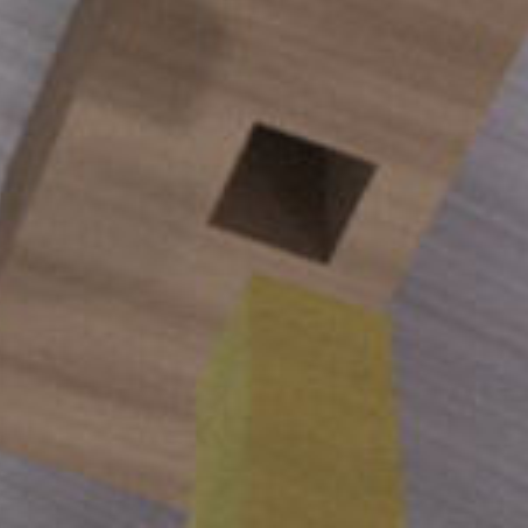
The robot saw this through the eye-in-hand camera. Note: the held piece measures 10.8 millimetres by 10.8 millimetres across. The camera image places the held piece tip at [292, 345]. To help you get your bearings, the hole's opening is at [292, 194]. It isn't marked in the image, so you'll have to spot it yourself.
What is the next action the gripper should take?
It's lined up and straight, so slide it straight in.
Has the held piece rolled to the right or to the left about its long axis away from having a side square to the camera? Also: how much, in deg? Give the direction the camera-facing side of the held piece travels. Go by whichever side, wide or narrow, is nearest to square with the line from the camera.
22 degrees right
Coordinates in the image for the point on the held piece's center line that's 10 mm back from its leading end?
[292, 445]
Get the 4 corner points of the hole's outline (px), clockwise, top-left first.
[255, 120], [378, 164], [327, 266], [206, 224]
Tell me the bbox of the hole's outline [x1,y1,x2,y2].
[206, 120, 378, 266]
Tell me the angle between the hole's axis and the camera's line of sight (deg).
36
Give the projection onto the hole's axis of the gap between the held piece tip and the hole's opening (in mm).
18.4
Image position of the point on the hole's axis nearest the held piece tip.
[292, 345]
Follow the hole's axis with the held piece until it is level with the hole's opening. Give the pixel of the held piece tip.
[291, 194]
